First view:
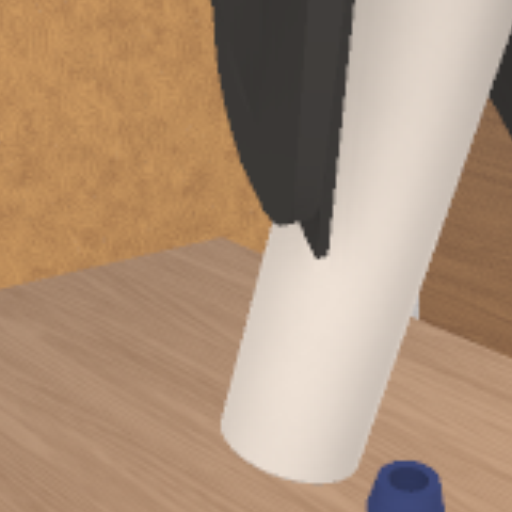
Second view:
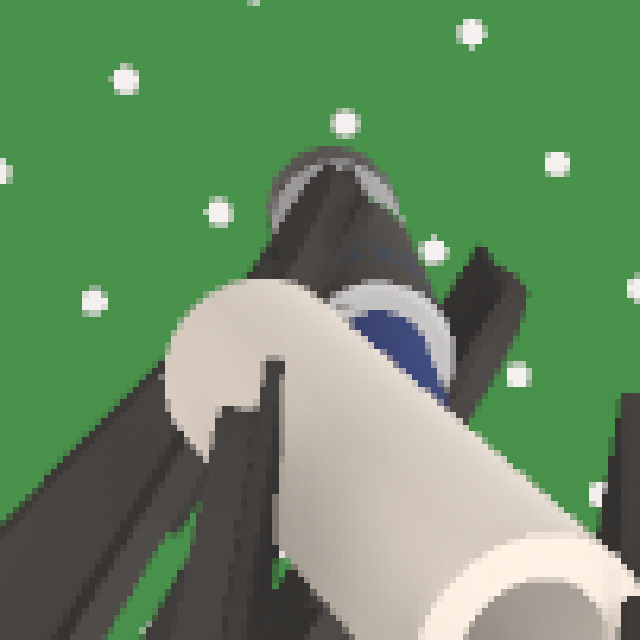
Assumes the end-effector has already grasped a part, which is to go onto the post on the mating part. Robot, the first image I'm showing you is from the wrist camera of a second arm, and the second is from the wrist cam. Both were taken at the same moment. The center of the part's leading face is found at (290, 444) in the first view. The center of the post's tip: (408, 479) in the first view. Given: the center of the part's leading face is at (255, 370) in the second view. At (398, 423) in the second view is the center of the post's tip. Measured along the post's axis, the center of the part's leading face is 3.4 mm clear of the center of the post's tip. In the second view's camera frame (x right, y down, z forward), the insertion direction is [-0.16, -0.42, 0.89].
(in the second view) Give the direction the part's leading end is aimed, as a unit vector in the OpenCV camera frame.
[-0.40, -0.42, 0.81]

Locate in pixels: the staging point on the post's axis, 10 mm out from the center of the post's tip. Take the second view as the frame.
(412, 470)

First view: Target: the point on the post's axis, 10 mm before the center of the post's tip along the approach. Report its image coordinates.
(418, 389)

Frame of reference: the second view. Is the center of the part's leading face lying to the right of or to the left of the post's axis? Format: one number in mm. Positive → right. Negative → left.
-8.8

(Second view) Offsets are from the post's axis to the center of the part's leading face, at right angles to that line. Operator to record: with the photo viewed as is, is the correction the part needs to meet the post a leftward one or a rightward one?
Rightward

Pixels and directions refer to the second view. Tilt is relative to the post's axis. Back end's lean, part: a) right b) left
a

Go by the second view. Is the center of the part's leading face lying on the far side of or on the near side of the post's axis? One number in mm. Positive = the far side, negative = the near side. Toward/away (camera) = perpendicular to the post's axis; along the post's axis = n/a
-7.0

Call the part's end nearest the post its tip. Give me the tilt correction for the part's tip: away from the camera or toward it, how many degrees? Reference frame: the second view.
Away from the camera, 5°

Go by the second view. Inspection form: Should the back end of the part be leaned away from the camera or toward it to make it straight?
The back end should be leaned 5° toward the camera.

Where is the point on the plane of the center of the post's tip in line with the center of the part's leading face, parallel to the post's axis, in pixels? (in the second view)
(253, 356)

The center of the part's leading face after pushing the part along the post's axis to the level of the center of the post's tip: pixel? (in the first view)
(289, 473)

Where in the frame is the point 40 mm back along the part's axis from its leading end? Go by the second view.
(478, 596)

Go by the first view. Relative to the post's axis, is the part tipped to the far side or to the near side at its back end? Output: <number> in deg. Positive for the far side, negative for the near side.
6
